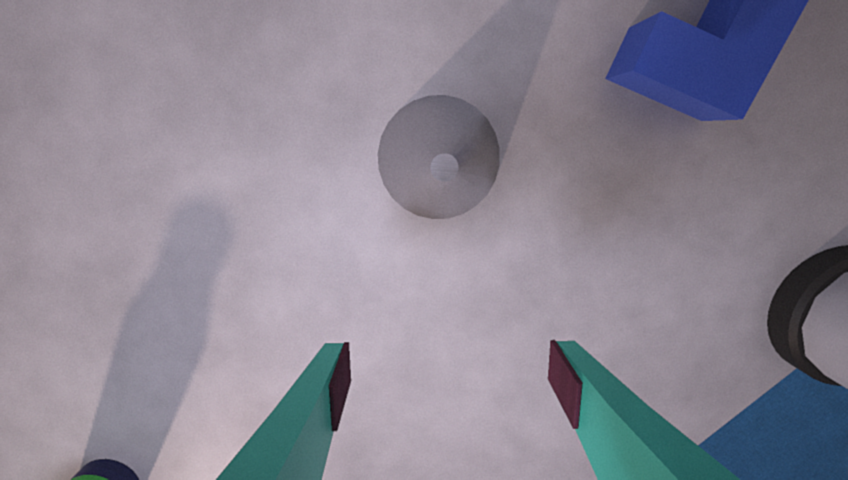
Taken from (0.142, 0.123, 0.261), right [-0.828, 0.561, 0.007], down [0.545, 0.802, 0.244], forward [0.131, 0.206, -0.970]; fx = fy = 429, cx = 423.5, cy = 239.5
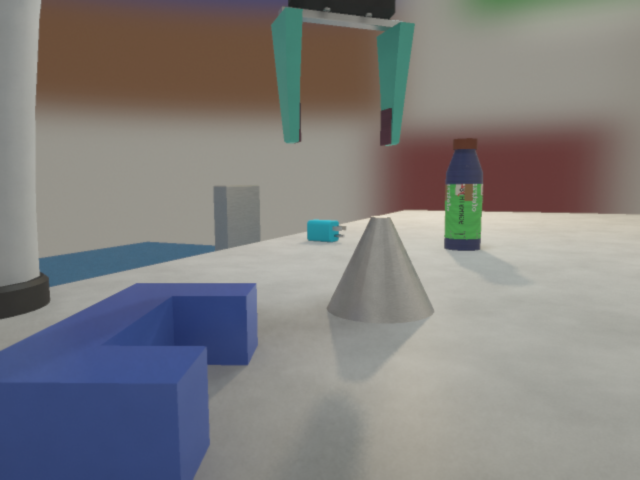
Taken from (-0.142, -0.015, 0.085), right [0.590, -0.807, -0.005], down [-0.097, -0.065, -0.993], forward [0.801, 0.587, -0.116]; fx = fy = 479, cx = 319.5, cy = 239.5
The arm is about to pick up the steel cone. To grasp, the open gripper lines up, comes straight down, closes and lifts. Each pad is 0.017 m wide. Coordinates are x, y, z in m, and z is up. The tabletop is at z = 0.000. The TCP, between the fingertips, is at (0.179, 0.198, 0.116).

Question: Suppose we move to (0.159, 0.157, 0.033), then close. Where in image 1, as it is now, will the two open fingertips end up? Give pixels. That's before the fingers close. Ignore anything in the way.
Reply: (360, 204) and (499, 203)

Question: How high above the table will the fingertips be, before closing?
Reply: 0.033 m

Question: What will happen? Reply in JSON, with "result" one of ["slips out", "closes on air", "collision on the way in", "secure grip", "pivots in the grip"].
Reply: {"result": "slips out"}
